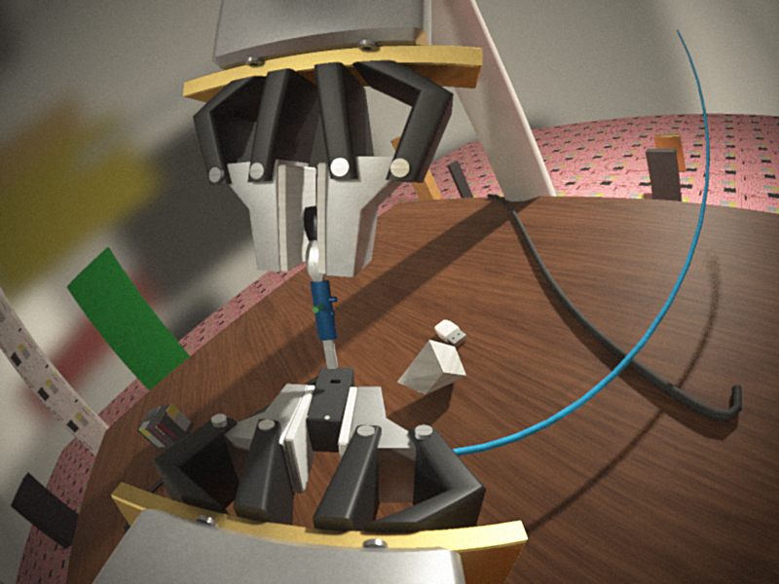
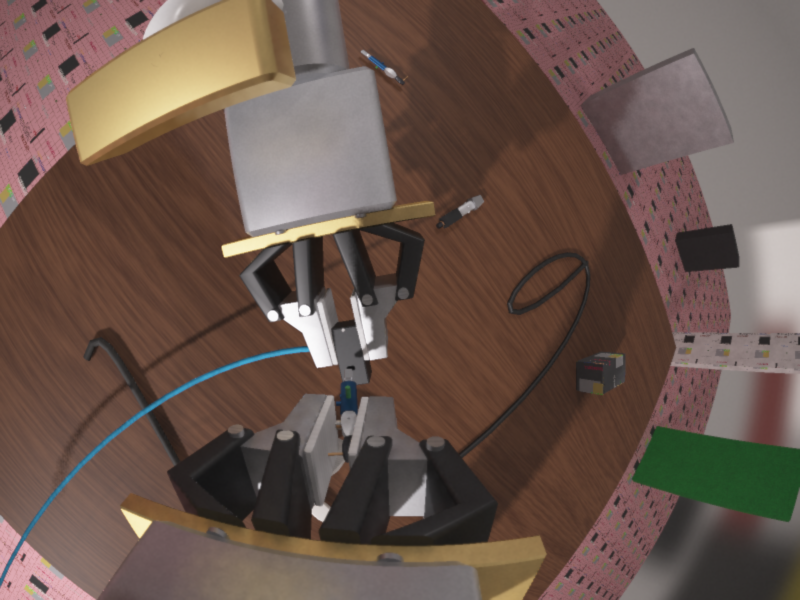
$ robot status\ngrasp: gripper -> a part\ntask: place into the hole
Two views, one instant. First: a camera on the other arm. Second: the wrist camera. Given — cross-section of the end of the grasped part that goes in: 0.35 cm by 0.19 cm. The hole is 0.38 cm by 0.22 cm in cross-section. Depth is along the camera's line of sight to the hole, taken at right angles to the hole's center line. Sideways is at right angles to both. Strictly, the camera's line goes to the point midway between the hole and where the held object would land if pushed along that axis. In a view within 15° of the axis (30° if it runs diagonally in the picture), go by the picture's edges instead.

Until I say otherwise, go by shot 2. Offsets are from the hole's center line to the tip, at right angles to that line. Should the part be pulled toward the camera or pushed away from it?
pushed
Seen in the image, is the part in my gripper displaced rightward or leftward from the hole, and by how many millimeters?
Leftward, 0.7 mm
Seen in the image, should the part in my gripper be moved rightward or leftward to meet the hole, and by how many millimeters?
Rightward, 0.7 mm
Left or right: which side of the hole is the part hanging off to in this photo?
left
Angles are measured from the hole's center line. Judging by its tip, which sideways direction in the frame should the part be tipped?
Right
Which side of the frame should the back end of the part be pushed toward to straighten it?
Left
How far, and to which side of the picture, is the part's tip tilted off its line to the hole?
12° to the left
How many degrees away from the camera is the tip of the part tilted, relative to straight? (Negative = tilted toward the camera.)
-8°
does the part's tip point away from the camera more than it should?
no
